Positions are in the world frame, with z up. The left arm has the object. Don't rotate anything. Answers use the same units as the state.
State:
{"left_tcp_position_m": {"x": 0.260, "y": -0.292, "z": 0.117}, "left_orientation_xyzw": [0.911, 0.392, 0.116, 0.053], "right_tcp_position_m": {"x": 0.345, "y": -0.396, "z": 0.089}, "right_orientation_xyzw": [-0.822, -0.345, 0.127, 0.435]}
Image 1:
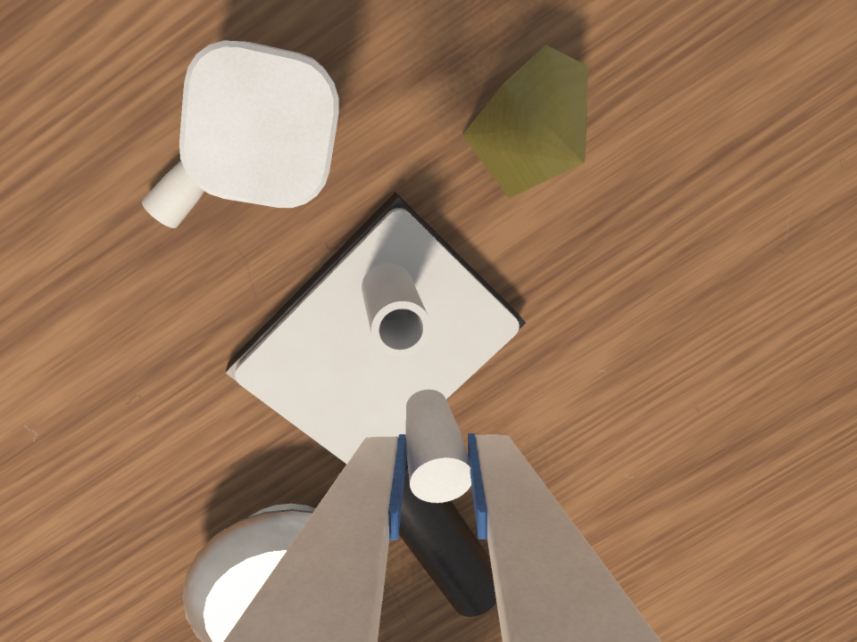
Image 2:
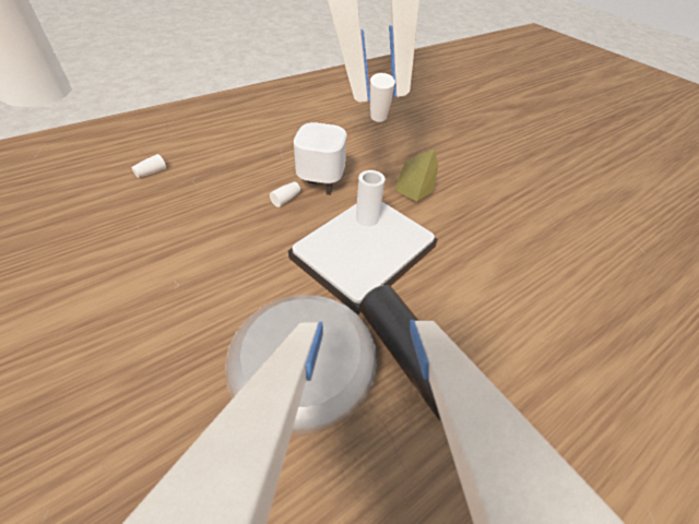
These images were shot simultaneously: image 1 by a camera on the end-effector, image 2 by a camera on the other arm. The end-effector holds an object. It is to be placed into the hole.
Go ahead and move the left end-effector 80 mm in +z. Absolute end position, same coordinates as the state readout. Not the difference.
{"x": 0.260, "y": -0.292, "z": 0.197}
